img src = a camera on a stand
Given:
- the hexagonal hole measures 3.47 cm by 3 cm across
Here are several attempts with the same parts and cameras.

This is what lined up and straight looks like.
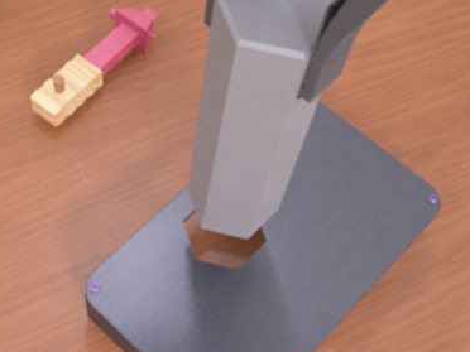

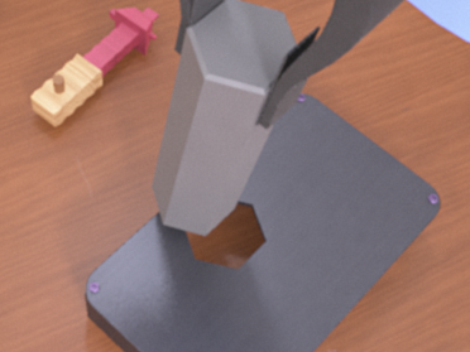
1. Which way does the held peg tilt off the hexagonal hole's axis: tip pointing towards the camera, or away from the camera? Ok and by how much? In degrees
away, 2°
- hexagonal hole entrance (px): (224, 231)

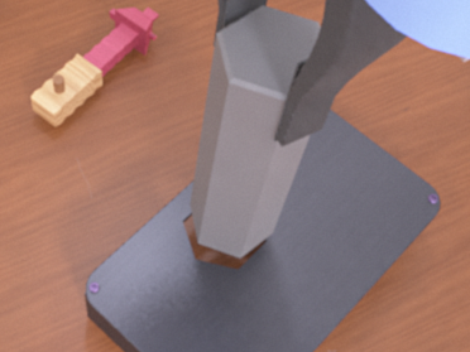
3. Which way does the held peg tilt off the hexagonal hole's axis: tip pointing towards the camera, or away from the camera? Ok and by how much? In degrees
0°
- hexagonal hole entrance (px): (224, 231)

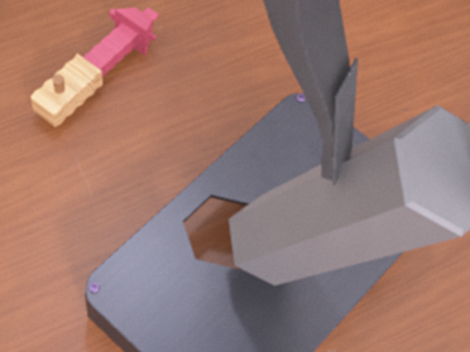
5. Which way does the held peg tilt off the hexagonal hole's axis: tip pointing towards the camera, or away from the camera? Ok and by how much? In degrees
away, 9°
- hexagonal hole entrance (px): (224, 231)

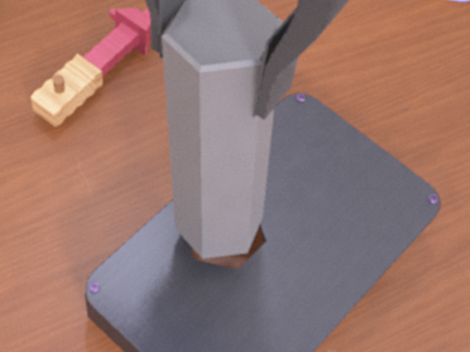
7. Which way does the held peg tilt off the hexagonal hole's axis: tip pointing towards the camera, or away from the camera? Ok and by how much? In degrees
towards, 4°
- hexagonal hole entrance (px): (224, 231)

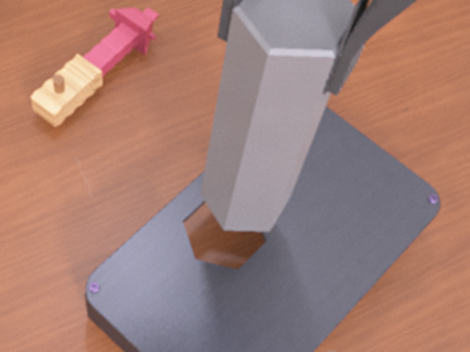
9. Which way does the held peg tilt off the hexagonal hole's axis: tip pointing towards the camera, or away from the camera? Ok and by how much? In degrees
0°
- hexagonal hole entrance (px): (224, 231)

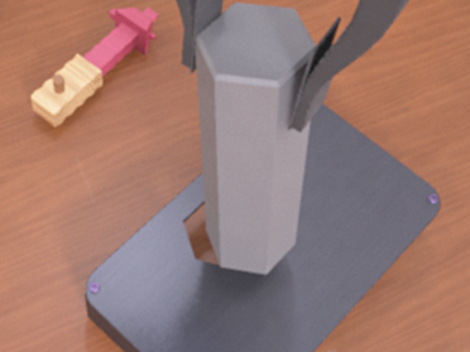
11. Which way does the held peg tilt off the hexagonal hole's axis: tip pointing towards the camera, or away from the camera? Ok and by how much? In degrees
towards, 3°
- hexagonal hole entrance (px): (224, 231)

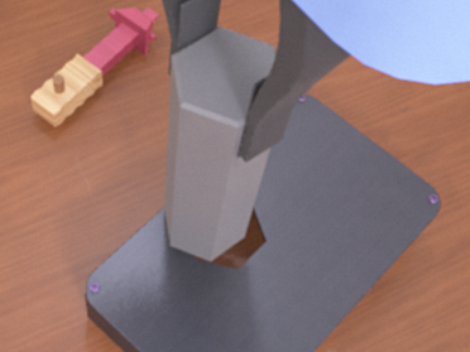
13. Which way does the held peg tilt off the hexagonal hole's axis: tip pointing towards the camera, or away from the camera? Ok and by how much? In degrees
away, 3°
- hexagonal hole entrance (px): (224, 231)
